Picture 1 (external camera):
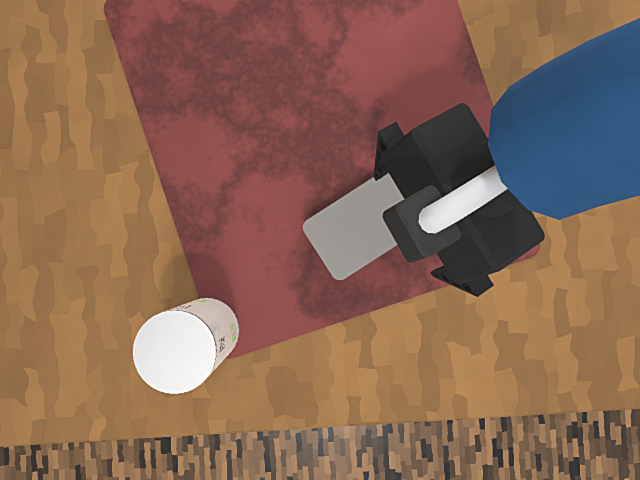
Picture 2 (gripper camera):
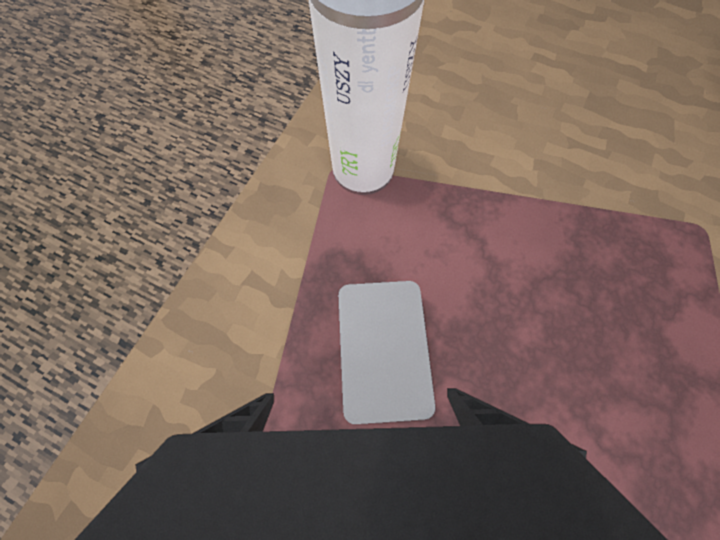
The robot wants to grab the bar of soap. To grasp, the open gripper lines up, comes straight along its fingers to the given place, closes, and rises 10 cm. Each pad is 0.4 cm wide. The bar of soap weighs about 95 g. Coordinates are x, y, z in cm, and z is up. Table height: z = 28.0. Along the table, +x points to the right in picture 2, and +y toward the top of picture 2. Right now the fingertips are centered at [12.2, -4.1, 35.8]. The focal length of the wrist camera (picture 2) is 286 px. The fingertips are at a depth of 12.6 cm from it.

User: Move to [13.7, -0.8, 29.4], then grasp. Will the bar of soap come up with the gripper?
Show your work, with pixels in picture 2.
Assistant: Open fingertips: [327, 333] and [437, 330]
Their height above the table: 1.4 cm
Way in: clear.
The fingers overlap it by 1.3 cm from their tips.
Width at the pads: 5.5 cm
Once gripped, the pads press on it head-on.
Weight: about 95 g
Center of mass: [382, 348]
The pads can hold that.
Answer: Yes

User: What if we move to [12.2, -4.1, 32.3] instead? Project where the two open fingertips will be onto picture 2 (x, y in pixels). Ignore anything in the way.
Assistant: [292, 388] and [428, 385]

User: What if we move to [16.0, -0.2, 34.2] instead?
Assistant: [359, 315] and [500, 311]

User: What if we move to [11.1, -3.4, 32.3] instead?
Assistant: [273, 376] and [408, 372]

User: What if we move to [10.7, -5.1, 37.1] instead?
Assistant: [224, 431] and [420, 425]

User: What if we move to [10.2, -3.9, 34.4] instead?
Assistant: [241, 390] and [397, 386]
